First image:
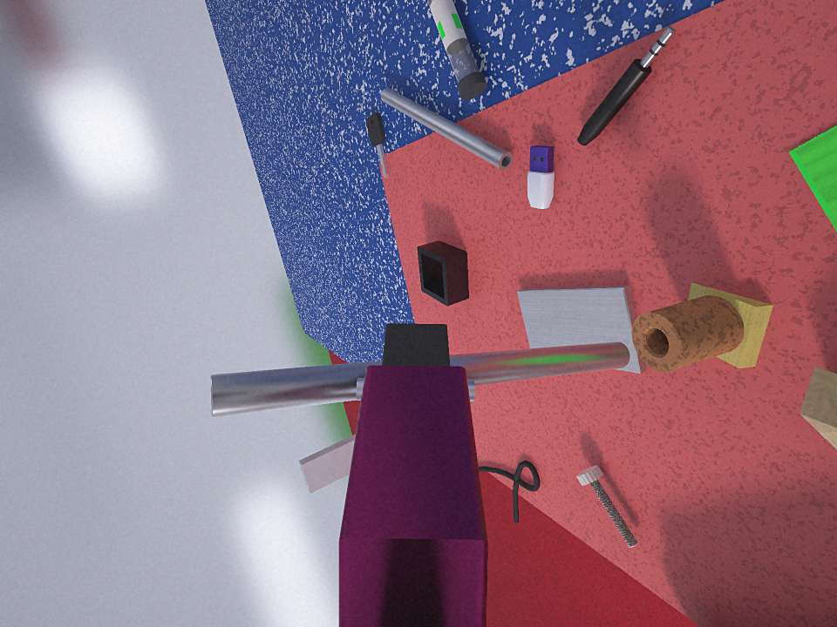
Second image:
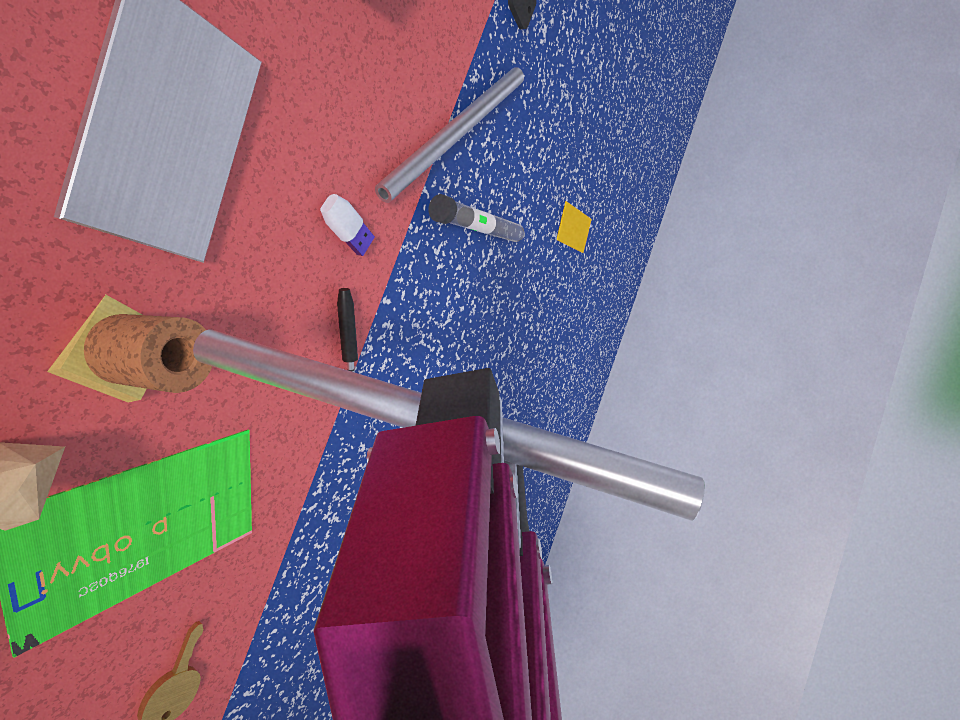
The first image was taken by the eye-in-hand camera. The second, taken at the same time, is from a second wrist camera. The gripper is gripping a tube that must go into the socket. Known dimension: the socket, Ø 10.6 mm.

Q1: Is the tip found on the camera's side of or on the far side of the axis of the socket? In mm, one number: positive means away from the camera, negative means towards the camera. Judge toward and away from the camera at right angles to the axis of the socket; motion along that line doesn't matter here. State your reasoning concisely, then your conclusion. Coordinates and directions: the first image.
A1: The first image: tip at (618,354), socket at (655,342)
The second image: tip at (207,346), socket at (180,355)
Let g be the gap along the axis, d the offset away from the first image's camera, and s the offset downward in the first image
s ≈ 0.4 mm
In the first image it looks 13.4 mm out along the axis: 0.75 g + 0.66 d = 13.4
In the second image it looks -3.5 mm across the axis (down is positive): -0.93 d + 0.36 s = -3.5
Solving: g = 14.4 mm, d = 3.9 mm
Final answer: 3.9
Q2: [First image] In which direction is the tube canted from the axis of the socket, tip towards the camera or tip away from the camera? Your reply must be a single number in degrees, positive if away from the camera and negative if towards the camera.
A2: 14
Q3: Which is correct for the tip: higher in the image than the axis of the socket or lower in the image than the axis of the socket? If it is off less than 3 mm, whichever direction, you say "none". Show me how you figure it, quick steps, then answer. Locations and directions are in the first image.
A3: Tip at (618,354), socket at (655,342)
Gap along the axis ≈ 14.4 mm
Pushed straight in, it lands at (648,345)
Its miss has a component of 1.1 px down in the image
Scale that way ≈ 2.7 px/mm
Offset = 1.1 / 2.7 = 0.4 mm
Final answer: none
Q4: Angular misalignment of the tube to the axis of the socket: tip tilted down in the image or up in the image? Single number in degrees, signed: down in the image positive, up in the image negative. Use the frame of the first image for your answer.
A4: 8
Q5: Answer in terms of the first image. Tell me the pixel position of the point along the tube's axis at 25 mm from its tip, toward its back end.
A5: (568,359)
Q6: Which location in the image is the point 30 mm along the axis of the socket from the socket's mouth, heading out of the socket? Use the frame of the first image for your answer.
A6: (588,362)
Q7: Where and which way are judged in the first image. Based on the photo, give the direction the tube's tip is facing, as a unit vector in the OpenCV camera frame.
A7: [0.90, -0.03, 0.43]
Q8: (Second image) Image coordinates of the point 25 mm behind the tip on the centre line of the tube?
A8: (279,368)
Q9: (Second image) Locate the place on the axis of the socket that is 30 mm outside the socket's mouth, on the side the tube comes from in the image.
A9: (248,362)
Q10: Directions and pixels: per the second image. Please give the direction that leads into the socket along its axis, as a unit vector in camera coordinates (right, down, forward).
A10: [-0.90, -0.07, 0.42]
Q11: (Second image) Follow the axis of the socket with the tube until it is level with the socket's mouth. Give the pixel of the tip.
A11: (176,343)
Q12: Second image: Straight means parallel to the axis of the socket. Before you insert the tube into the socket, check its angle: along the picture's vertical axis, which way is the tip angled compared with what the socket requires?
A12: Up
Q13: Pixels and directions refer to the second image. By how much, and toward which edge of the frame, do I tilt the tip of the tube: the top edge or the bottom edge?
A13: 10° toward the bottom edge
